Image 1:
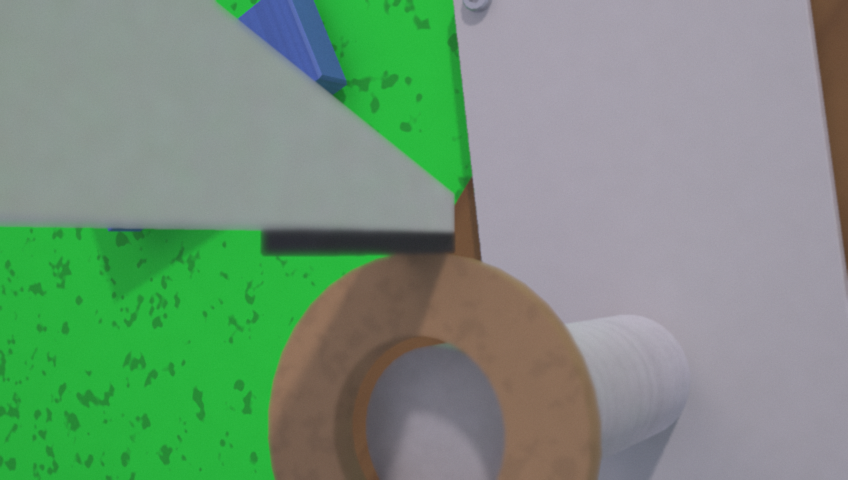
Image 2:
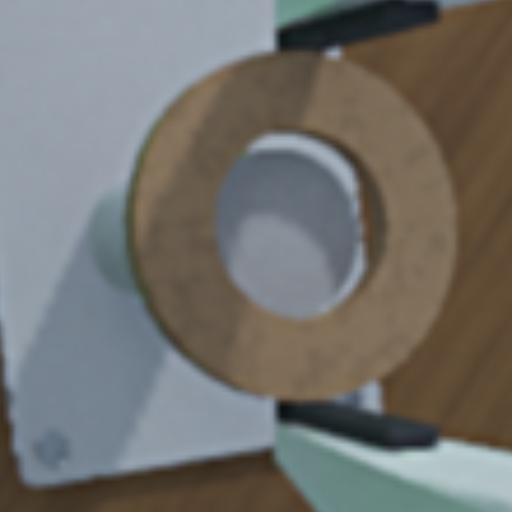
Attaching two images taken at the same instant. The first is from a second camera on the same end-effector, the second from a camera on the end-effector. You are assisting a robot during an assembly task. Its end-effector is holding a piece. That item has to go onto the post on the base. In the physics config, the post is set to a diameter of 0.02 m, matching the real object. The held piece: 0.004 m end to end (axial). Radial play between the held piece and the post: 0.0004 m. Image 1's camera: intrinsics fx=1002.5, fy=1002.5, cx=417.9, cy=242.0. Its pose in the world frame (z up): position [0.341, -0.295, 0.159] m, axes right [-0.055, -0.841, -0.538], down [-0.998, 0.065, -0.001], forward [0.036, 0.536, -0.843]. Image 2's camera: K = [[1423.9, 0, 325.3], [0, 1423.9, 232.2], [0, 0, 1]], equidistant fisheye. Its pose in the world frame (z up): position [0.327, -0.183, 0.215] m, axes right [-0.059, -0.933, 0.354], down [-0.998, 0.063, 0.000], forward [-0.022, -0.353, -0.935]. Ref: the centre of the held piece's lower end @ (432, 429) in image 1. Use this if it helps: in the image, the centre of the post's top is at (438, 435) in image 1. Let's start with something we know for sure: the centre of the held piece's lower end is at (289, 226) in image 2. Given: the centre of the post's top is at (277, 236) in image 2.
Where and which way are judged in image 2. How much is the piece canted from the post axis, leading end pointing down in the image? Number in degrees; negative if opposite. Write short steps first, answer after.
Leading end at (289, 226)
10 mm back along its center line: (327, 219)
If it were straight, that would be at (320, 226)
The difference has a component of 7.1 px up in the image
At about 9.51 px/mm, that's 7.1 / 9.51 = 0.7 mm
Its rear end leans asin(0.7 / 10) = 4° that way, so its leading end points down in the image
Final answer: +4

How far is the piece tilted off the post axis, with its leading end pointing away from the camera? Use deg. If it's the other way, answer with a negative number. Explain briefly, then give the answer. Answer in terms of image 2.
If it were straight, the piece would be seen about 19° from end-on
It's seen about 24° from end-on
Its rear end leans 24 - 19 = 5° away from the camera, so its leading end points toward the camera
Final answer: -5

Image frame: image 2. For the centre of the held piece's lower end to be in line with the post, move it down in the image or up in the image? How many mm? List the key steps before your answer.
Leading end at (289, 226), post at (277, 236)
Gap along the axis ≈ 2.2 mm
Pushed straight on, it lands at (282, 226)
Its miss has a component of 9.3 px up in the image
Scale that way ≈ 8.85 px/mm
Offset = 9.3 / 8.85 = 1.1 mm
Final answer: 1.1 mm down

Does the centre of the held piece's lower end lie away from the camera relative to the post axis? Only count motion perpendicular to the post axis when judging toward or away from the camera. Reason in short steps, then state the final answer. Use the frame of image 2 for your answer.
Image 2: leading end at (289, 226), post at (277, 236)
Image 1: leading end at (432, 429), post at (438, 435)
Let g be the gap along the axis, d the offset away from image 2's camera, and s the offset downward in image 2
s ≈ -1.1 mm
In image 2 it looks 1.3 mm out along the axis: 0.32 g + 0.95 d + 0.01 s = 1.3
In image 1 it looks 0.4 mm out along the axis: 0.54 g - 0.79 d + 0.28 s = 0.4
Solving: g = 2.2 mm, d = 0.6 mm
Final answer: yes
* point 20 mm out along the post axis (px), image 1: (329, 468)
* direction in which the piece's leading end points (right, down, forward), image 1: [0.47, 0.08, 0.88]
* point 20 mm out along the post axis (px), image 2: (342, 236)
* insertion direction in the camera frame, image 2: [-0.35, 0.00, 0.94]
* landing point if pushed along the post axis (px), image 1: (442, 426)
